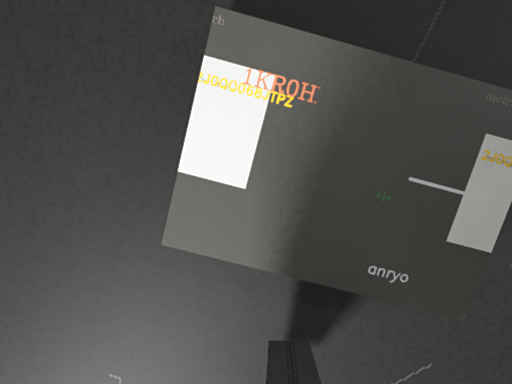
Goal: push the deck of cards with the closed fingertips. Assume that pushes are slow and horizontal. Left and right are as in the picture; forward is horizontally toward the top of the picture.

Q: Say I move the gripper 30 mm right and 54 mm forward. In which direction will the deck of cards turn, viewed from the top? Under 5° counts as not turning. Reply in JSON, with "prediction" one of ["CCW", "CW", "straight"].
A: {"prediction": "CCW"}

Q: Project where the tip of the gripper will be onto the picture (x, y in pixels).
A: (385, 209)

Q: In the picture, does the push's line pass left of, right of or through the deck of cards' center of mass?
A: Right of it

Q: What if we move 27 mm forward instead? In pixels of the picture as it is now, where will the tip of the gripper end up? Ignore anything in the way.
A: (289, 289)
